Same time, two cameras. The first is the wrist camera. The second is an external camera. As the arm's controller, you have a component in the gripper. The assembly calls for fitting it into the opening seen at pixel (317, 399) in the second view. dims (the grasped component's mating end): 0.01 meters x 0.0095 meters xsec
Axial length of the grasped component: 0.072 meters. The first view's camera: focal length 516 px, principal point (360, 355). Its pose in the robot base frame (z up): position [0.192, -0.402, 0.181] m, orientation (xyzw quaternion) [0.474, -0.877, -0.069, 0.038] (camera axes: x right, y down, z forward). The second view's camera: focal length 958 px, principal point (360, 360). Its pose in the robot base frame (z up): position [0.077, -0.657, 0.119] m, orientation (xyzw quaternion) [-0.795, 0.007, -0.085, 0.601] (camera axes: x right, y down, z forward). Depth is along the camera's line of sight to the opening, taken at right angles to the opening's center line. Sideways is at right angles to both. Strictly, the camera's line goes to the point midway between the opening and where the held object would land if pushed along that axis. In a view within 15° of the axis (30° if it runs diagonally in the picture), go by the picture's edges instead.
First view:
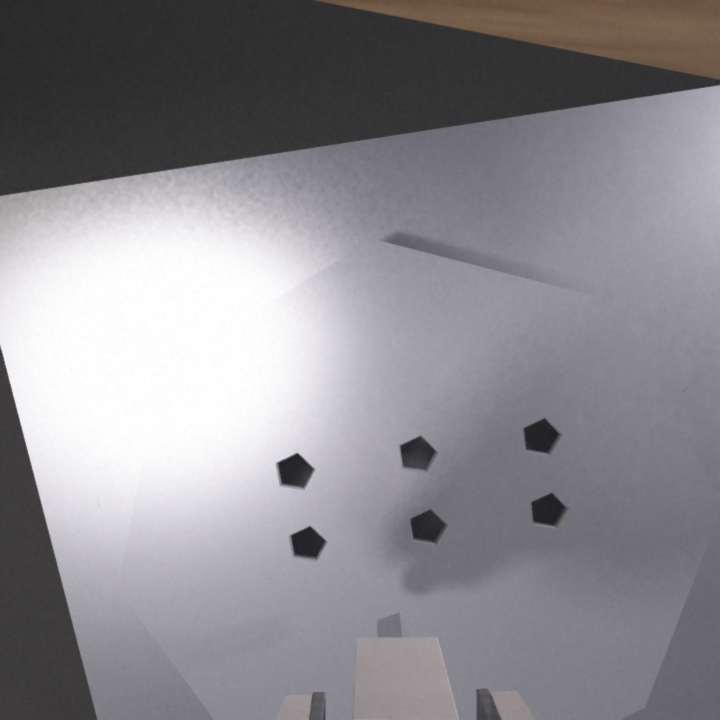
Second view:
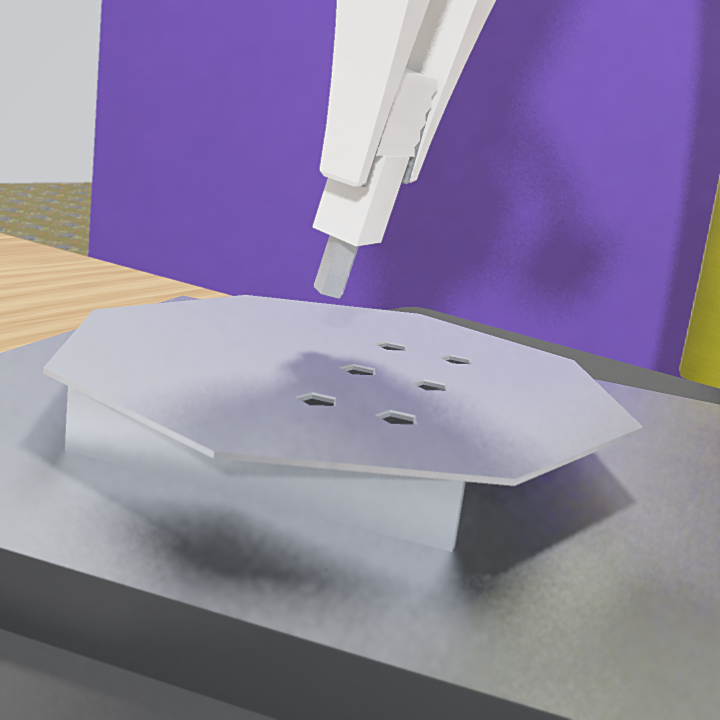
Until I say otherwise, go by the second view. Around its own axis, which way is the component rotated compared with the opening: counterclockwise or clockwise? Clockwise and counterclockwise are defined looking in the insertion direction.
Clockwise
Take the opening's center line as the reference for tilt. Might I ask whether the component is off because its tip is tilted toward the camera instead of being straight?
No
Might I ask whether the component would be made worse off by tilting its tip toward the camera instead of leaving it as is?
No
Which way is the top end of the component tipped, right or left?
It's tipped right.
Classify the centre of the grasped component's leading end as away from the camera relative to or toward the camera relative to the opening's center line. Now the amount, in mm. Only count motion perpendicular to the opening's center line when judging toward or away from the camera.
52.5 mm away
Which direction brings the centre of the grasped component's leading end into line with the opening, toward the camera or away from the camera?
Toward
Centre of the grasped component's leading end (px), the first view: (393, 630)
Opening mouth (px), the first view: (548, 511)
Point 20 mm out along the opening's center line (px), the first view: (576, 546)
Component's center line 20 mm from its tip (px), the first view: (397, 674)
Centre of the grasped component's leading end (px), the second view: (328, 292)
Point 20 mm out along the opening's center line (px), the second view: (326, 328)
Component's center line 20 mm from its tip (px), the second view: (347, 233)
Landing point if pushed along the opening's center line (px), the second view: (321, 349)
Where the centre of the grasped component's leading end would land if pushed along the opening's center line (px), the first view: (389, 587)
